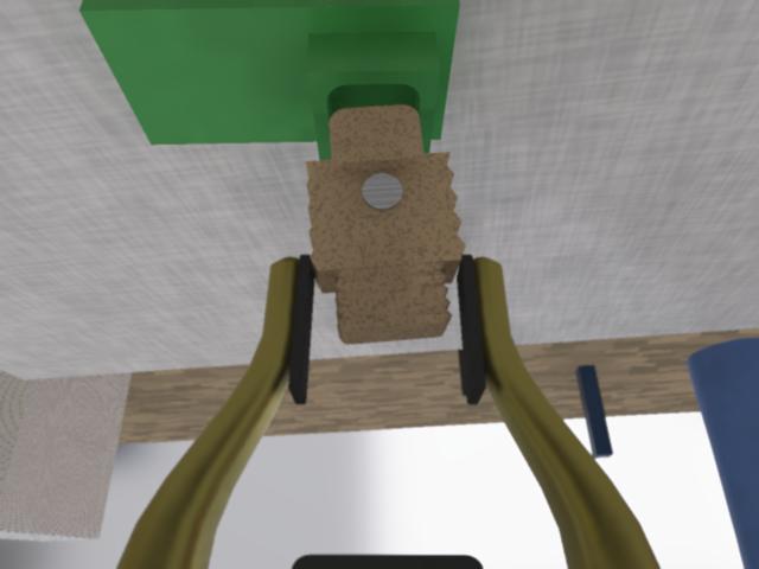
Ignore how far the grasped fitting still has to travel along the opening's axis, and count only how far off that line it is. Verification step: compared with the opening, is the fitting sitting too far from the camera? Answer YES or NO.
NO
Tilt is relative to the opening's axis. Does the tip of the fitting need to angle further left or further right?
Further right
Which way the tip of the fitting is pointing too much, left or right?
It points too much to the left.
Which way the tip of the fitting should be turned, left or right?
It should be turned to the right.
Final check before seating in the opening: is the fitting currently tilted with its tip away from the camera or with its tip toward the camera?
It is tilted with its tip 7° toward the camera.
